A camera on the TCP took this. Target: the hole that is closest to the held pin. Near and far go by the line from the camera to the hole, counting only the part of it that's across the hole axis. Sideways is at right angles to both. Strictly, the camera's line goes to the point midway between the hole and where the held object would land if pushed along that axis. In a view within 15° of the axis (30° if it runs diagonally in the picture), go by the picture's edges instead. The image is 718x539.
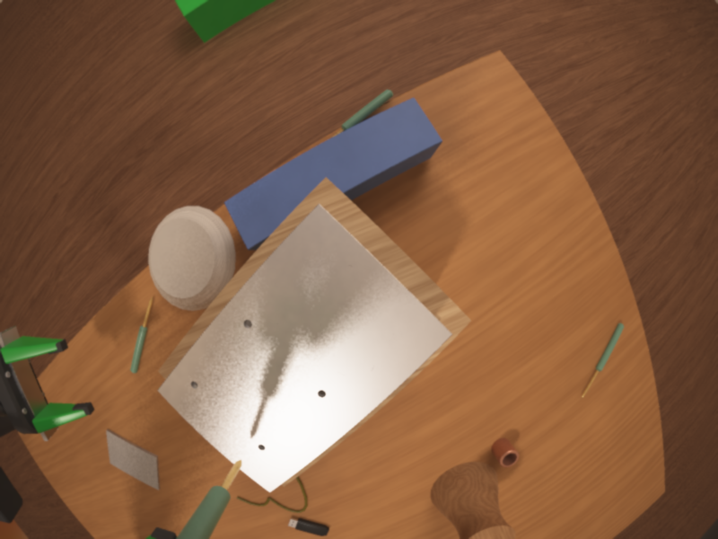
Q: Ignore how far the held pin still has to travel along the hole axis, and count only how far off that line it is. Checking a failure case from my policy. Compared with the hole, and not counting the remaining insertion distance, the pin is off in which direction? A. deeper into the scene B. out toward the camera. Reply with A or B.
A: A
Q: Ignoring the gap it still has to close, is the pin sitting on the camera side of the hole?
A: No
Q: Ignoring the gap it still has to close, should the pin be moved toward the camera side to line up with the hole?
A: Yes
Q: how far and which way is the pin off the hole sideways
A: 6.1 mm left
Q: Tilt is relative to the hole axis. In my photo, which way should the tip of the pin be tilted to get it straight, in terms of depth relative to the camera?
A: Toward the camera
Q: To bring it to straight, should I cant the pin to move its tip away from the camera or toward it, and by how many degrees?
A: Tip toward the camera, 13°
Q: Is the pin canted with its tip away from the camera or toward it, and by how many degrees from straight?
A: Tip away from the camera, 13°
